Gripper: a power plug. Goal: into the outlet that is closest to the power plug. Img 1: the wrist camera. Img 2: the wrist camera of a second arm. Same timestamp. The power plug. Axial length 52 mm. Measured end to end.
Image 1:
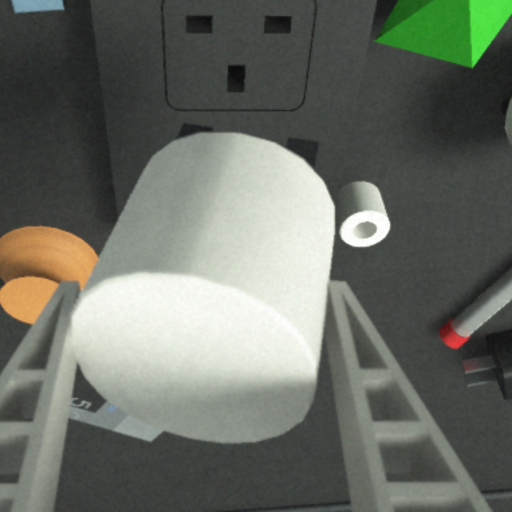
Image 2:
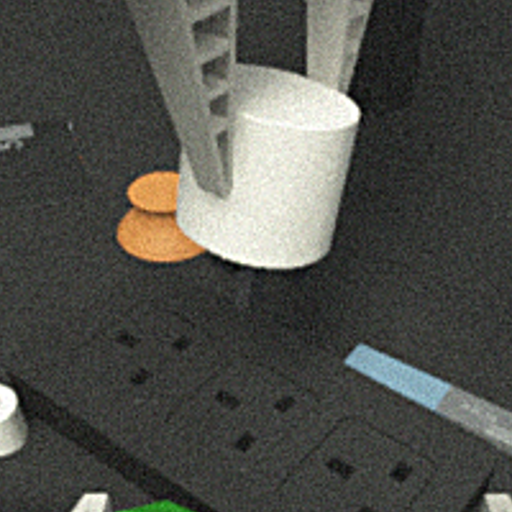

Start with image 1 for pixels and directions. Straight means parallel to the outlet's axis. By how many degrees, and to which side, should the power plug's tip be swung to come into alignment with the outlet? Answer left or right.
13 degrees, left
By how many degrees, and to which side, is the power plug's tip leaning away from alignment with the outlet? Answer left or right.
13 degrees, right
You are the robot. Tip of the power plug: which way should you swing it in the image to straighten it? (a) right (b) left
b
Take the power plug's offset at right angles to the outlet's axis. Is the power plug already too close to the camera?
Yes
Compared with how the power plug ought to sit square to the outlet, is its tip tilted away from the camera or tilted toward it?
Away from the camera
